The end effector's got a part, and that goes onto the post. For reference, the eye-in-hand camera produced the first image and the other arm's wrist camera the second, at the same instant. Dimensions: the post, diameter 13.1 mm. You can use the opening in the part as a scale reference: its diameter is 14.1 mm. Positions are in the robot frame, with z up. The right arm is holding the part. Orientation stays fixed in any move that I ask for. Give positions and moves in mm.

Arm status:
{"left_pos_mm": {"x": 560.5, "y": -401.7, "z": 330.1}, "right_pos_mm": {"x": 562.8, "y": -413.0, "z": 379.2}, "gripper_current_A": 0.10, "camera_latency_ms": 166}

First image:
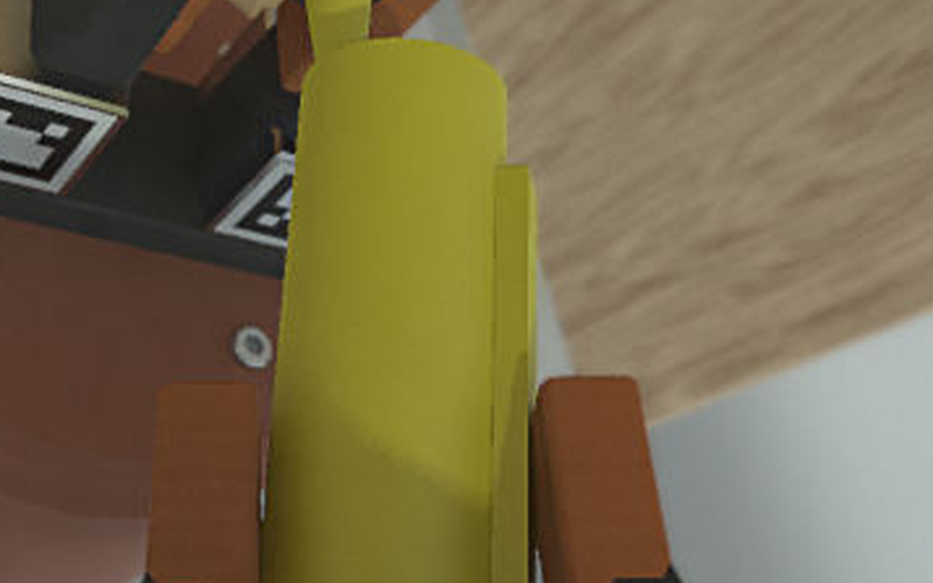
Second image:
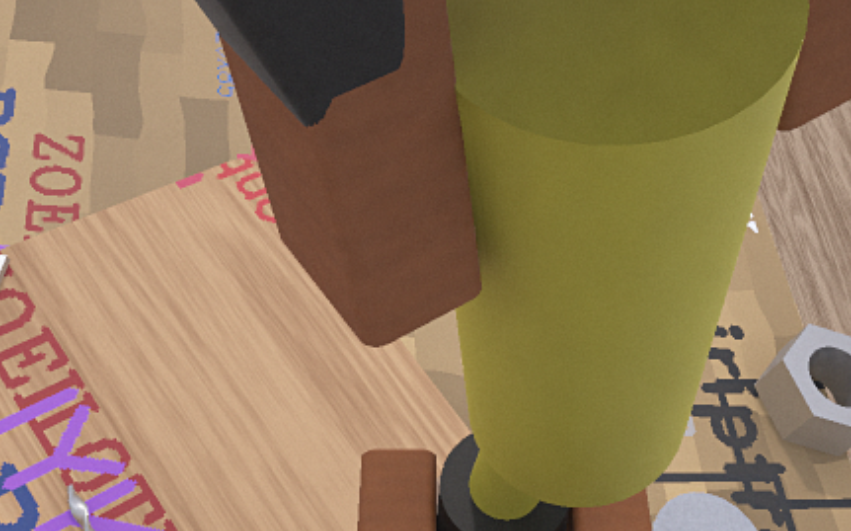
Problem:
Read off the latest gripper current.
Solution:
0.10 A
